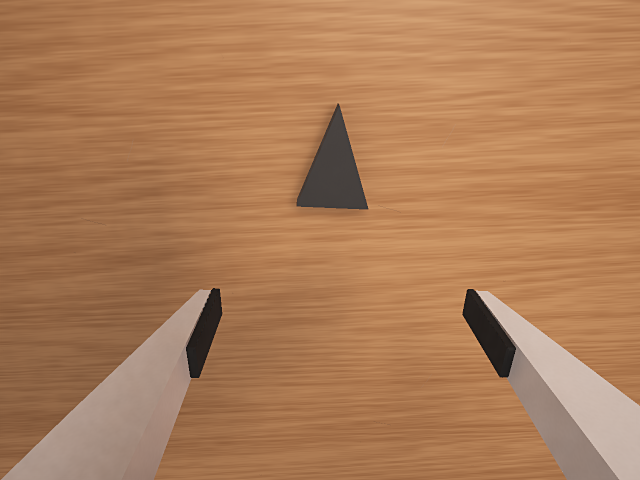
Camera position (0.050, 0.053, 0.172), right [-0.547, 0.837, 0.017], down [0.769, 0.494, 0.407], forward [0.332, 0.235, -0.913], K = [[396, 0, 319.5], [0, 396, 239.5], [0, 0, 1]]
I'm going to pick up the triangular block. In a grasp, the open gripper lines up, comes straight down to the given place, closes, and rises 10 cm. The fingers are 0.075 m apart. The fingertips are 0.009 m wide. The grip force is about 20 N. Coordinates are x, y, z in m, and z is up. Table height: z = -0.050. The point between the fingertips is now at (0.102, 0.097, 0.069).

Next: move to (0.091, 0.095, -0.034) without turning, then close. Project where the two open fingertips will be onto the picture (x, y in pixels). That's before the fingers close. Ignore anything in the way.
(267, 180) and (407, 181)

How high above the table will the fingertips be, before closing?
0.016 m

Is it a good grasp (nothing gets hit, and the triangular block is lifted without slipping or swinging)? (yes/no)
no
